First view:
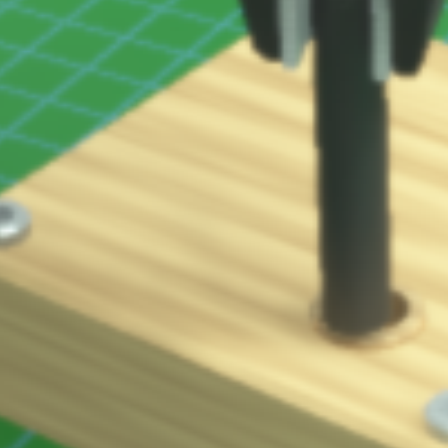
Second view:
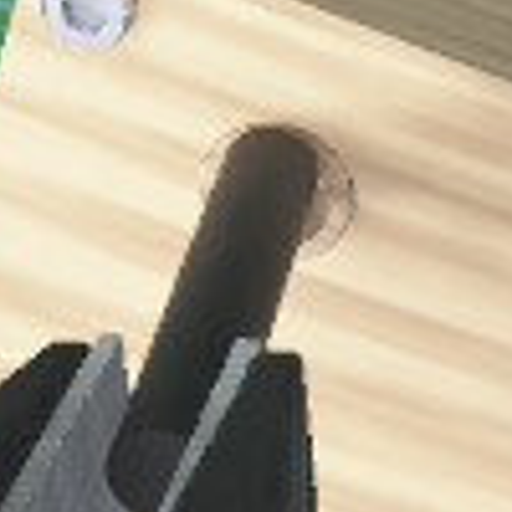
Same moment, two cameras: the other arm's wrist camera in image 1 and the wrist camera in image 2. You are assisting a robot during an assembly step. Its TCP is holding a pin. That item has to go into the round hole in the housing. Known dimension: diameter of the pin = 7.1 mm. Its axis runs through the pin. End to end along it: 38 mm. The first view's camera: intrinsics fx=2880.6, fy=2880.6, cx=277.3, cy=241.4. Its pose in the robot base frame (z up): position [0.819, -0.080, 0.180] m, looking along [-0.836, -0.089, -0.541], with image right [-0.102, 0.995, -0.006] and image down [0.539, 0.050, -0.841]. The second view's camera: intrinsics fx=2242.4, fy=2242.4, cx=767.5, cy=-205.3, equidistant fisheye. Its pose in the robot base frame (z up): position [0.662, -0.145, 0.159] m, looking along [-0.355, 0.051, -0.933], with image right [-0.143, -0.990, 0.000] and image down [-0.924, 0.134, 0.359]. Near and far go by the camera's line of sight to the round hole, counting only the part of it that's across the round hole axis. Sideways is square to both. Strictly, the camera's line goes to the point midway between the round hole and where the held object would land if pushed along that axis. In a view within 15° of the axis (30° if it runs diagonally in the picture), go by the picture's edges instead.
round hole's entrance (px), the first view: (368, 307)
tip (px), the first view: (356, 313)
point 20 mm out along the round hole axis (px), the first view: (370, 133)
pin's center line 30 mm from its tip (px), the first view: (349, 48)
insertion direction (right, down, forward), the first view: [0.01, 0.84, 0.54]
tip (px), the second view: (271, 170)
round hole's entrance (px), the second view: (274, 199)
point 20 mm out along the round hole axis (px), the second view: (217, 355)
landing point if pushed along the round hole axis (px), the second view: (274, 160)
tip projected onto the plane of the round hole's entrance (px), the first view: (356, 325)
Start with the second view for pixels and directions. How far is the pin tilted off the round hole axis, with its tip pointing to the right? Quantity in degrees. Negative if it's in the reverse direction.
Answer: -0.7
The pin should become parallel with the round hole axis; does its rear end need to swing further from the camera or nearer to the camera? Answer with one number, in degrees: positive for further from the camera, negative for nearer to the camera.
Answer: +2.1
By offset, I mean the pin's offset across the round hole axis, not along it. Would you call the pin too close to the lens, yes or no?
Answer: Yes
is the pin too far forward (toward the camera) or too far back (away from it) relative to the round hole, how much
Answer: too far forward, 3.2 mm
